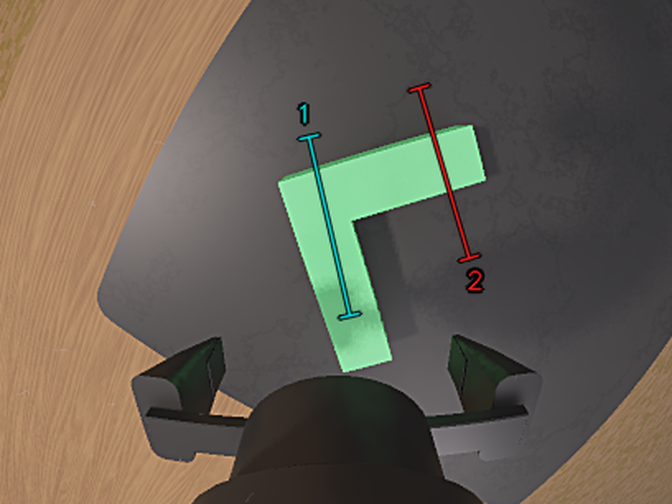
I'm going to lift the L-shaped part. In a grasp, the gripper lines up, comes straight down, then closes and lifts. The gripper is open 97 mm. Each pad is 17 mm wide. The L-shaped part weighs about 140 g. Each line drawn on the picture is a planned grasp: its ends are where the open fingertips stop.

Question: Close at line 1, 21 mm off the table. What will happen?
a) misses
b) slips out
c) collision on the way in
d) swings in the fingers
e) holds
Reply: c
